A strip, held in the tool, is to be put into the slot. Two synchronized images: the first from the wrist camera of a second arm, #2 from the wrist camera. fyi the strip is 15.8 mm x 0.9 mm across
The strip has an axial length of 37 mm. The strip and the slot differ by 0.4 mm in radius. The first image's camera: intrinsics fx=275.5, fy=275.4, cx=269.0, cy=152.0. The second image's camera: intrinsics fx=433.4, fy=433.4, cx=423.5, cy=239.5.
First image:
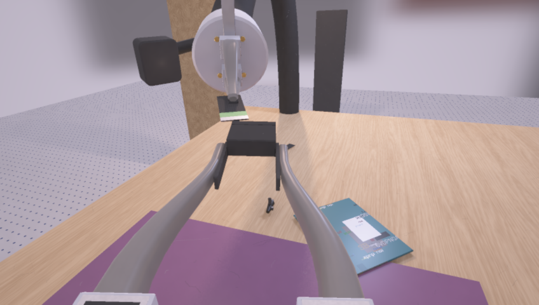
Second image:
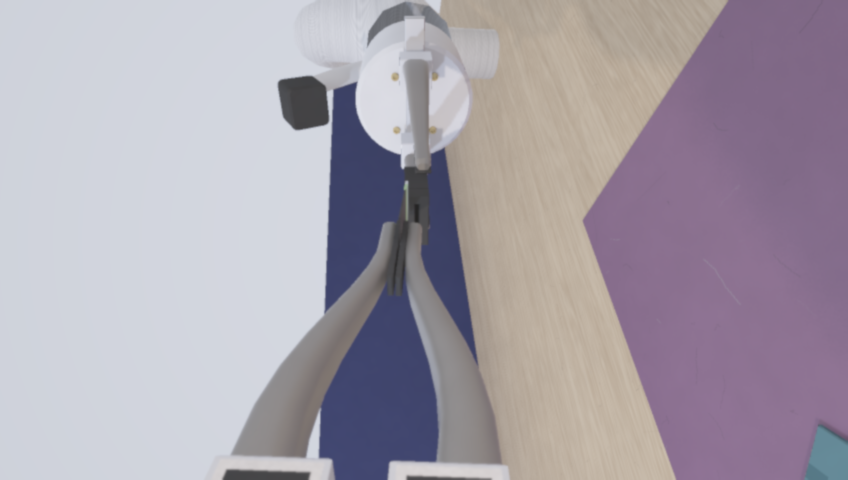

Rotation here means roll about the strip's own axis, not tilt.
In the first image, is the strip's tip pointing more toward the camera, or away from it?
Toward

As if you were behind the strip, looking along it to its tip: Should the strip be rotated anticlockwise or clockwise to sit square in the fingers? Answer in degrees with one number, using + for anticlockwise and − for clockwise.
0
